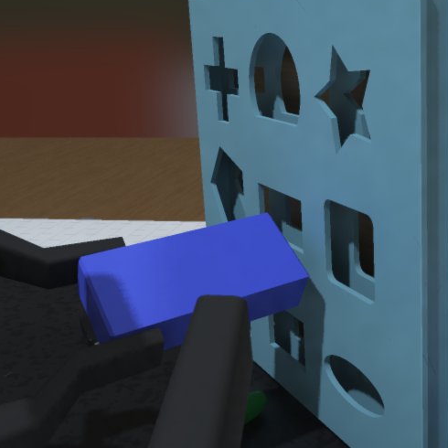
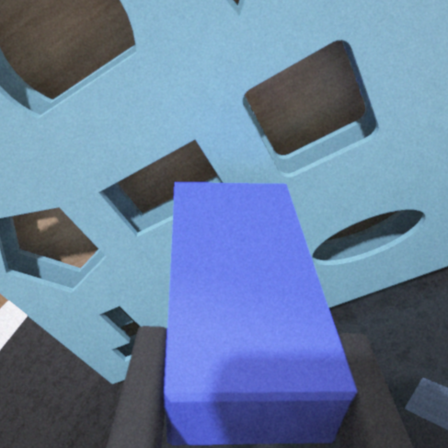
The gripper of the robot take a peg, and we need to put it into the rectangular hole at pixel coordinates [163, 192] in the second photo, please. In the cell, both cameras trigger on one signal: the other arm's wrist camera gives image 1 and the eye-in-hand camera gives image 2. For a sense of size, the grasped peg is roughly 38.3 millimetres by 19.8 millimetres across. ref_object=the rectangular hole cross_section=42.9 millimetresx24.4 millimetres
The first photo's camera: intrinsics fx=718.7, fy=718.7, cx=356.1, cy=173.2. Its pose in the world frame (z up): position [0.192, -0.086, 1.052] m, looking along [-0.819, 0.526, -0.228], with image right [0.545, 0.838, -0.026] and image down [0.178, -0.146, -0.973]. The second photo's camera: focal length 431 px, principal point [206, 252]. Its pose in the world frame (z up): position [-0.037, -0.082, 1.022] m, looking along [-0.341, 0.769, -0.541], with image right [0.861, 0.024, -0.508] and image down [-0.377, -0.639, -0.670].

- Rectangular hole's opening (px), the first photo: [279, 216]
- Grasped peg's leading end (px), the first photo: [285, 257]
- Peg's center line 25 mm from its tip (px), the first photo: [233, 272]
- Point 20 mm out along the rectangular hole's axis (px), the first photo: [239, 224]
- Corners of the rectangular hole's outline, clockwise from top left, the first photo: [257, 182], [300, 201], [303, 254], [260, 230]
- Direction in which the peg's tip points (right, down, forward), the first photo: [0.81, -0.18, 0.56]
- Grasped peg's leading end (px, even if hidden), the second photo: [228, 205]
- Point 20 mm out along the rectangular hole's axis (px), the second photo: [157, 223]
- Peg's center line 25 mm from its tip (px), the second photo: [234, 249]
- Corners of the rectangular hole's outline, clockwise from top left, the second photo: [98, 192], [195, 139], [229, 191], [136, 236]
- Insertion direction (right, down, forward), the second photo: [0.02, -0.64, 0.77]
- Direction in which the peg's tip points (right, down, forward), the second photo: [-0.03, -0.64, 0.77]
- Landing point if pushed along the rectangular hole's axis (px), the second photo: [228, 192]
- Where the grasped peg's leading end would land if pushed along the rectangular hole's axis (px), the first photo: [302, 253]
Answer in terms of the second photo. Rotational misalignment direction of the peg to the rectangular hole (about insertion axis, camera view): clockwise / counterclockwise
clockwise
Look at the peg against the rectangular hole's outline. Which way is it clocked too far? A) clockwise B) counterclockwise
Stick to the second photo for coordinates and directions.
A
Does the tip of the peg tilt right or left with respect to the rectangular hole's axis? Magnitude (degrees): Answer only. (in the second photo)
Left, 3°
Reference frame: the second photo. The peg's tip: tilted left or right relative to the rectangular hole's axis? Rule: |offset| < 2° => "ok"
Left
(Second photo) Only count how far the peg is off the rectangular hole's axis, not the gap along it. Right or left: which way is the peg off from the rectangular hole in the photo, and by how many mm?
Right, 24.2 mm
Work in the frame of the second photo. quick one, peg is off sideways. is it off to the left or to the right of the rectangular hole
to the right
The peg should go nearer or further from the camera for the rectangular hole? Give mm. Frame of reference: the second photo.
Further, 2.1 mm.
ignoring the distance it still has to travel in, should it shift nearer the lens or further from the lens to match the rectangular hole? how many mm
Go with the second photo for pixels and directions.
further from the lens, 2.1 mm
